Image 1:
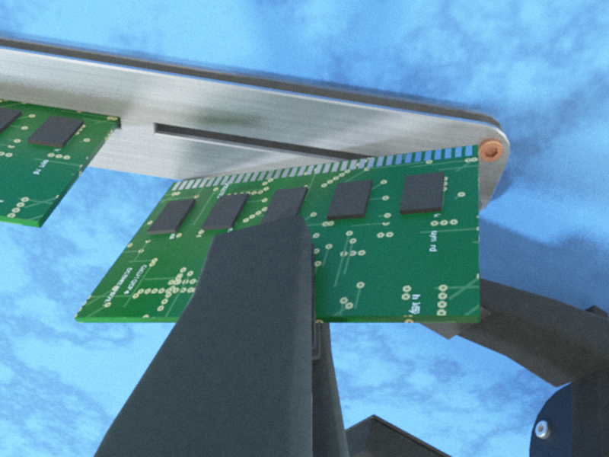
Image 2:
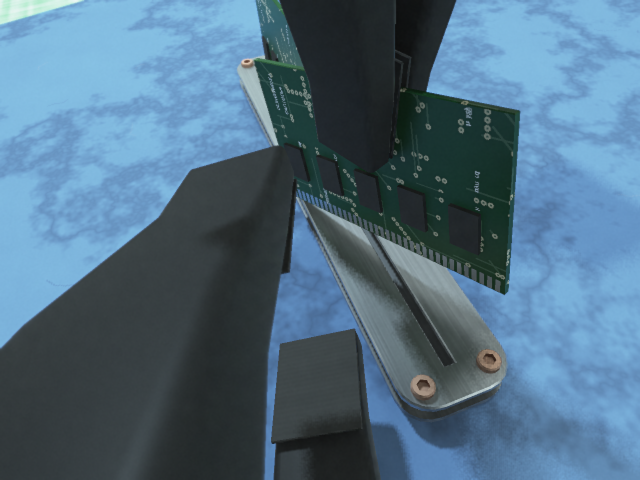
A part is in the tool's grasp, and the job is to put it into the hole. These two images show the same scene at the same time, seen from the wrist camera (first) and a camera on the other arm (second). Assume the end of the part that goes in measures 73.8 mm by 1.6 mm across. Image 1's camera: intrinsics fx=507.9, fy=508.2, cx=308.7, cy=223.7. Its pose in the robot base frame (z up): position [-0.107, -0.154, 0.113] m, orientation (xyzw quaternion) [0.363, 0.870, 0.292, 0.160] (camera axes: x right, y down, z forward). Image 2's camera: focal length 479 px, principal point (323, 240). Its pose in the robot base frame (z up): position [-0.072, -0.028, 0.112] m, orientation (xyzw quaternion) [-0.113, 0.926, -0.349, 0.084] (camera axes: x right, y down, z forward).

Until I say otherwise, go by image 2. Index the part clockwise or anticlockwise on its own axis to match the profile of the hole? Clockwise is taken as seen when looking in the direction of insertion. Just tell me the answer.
clockwise

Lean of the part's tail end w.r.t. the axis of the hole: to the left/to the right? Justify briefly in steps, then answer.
Leading end at (381, 235)
20 mm back along its center line: (371, 174)
If it were straight, that would be at (383, 179)
The difference has a component of 11.3 px to the left
At about 4.12 px/mm, that's 11.3 / 4.12 = 2.7 mm
Its tail end leans asin(2.7 / 20) = 8° that way, so its leading end points to the right
Answer: left

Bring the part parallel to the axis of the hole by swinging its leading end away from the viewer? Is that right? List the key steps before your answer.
Leading end at (381, 235)
20 mm back along its center line: (371, 174)
If it were straight, that would be at (383, 179)
The difference has a component of 6.3 px away from the viewer
At about 2.69 px/mm, that's 6.3 / 2.69 = 2.3 mm
Its tail end leans asin(2.3 / 20) = 7° that way, so its leading end points toward the viewer
Answer: yes
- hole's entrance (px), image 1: (311, 152)
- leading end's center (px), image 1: (308, 167)
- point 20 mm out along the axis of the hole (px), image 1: (305, 202)
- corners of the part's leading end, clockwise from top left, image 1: (178, 181), (470, 144), (470, 151), (181, 186)
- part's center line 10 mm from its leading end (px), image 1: (297, 194)
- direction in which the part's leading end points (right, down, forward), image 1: [0.24, -0.65, 0.72]
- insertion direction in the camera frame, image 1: [0.07, -0.63, 0.78]
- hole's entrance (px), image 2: (381, 251)
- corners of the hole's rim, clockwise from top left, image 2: (331, 175), (339, 173), (454, 360), (443, 364)
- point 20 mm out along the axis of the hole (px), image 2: (383, 200)
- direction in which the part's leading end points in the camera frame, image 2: [0.20, 0.75, 0.64]
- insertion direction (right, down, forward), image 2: [0.08, 0.67, 0.74]
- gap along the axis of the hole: 6.8 mm
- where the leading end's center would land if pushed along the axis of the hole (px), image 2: (381, 251)
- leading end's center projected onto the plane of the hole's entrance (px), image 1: (310, 152)

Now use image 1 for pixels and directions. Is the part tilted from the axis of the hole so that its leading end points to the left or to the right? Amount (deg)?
10° right

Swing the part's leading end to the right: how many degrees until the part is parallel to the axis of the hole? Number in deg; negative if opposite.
-10

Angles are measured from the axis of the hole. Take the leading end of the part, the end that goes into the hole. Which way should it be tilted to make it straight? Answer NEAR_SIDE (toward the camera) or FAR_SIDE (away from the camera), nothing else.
FAR_SIDE

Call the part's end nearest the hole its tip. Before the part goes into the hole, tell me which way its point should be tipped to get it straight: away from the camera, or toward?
Away
